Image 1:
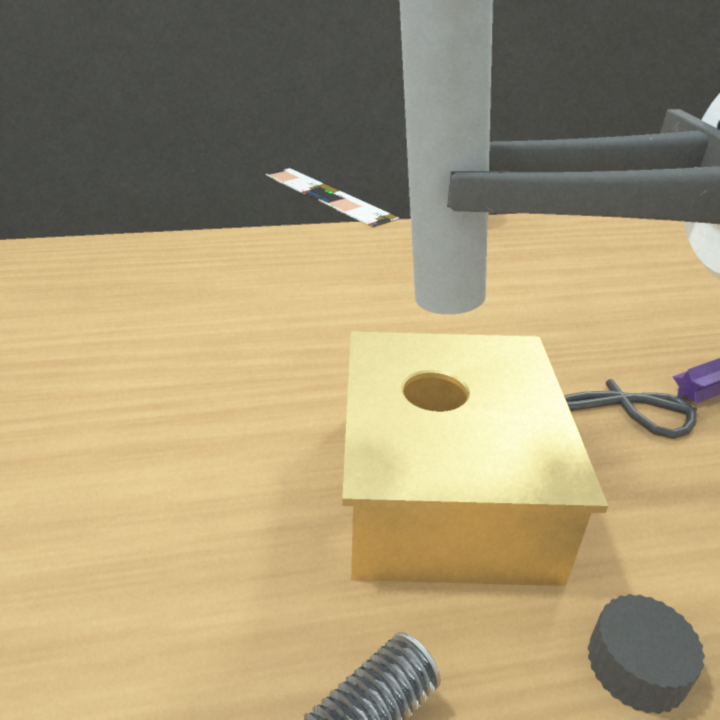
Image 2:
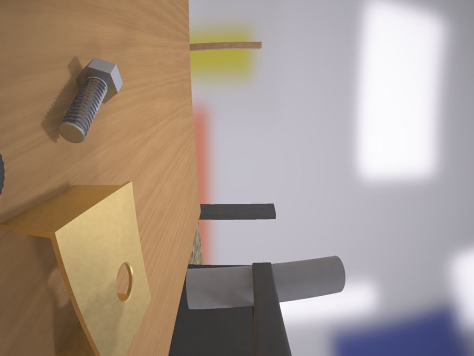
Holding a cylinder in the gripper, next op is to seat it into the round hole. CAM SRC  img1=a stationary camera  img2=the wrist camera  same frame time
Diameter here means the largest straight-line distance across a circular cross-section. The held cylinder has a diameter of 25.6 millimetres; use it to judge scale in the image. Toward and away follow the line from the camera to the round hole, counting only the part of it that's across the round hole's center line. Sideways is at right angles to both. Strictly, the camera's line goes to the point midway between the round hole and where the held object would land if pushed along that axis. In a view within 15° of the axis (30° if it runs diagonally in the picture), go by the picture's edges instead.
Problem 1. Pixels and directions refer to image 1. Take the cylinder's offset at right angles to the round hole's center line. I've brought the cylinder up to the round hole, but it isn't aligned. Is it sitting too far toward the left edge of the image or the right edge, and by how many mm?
The right edge, 1.3 mm

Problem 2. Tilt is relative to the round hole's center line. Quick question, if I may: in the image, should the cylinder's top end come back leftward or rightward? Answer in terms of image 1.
It should come back 7° rightward.

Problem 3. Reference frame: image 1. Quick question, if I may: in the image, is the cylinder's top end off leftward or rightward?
It is off 7° leftward.
